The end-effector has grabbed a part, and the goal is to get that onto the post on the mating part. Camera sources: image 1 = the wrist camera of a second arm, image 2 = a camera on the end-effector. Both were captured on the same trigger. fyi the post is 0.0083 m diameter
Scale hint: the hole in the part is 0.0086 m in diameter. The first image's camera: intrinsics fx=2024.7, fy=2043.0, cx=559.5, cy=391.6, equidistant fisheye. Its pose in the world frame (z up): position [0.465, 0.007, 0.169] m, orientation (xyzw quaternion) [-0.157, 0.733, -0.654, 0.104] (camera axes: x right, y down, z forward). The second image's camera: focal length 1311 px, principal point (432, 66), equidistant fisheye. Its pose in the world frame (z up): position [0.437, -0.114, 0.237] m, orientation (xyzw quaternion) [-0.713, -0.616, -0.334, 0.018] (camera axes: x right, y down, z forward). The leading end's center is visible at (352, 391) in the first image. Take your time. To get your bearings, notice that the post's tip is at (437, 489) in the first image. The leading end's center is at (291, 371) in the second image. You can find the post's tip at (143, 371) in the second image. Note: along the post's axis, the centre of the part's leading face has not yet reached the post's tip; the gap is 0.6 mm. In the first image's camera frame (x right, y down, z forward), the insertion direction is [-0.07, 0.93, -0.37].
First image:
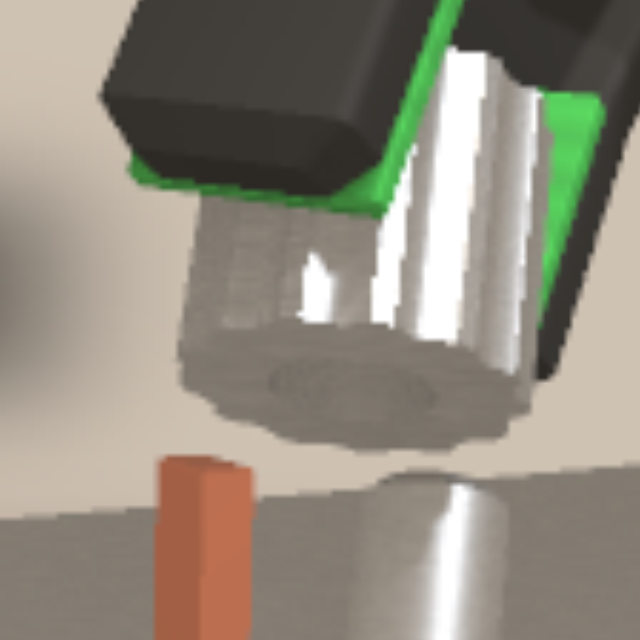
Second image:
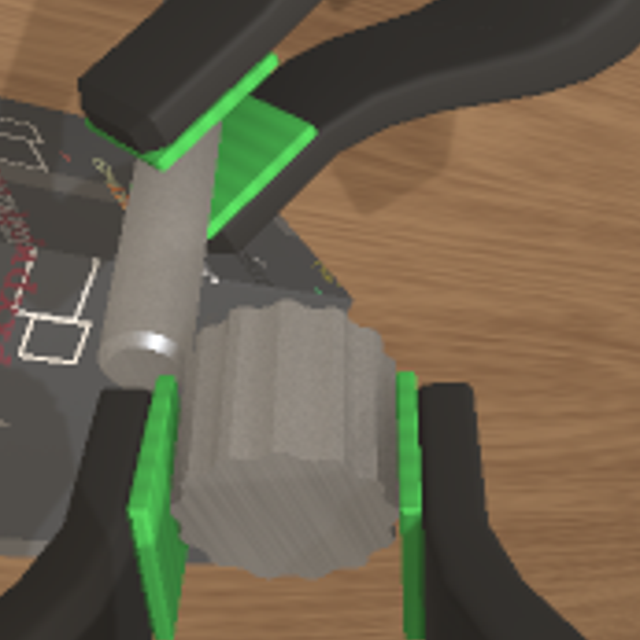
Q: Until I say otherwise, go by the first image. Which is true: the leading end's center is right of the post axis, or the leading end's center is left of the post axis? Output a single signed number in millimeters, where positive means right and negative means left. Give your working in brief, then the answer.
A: Leading end at (352, 391), post at (437, 489)
Gap along the axis ≈ 0.6 mm
Pushed straight on, it lands at (351, 402)
Its miss has a component of 94.5 px left
Scale that way ≈ 18.88 px/mm
Offset = 94.5 / 18.88 = 5.0 mm
Answer: -5.0
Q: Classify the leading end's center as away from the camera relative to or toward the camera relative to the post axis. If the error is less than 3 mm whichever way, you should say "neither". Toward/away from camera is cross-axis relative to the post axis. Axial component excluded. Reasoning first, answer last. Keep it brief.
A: The first image: leading end at (352, 391), post at (437, 489)
The second image: leading end at (291, 371), post at (143, 371)
Let g be the gap along the axis, d the offset away from the first image's camera, and s the offset to the right in the first image
s ≈ -5.0 mm
In the first image it looks 4.5 mm out along the axis: 0.95 g - 0.32 d - 0.01 s = 4.5
In the second image it looks 12.6 mm across the axis (right is positive): -0.78 d - 0.63 s = 12.6
Solving: g = 0.6 mm, d = -12.1 mm
Answer: toward
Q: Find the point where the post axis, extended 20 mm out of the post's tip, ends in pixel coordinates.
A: (468, 169)
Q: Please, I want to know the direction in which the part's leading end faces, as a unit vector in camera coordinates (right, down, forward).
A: [-0.07, 0.93, -0.37]
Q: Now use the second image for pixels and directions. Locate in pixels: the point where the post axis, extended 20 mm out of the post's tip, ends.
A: (116, 562)
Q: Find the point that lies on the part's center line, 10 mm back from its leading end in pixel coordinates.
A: (287, 464)
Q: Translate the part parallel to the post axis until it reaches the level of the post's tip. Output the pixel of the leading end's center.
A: (291, 366)
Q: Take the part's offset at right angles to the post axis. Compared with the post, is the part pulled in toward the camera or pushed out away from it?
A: Pulled in
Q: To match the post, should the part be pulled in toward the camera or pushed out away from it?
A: Pushed out
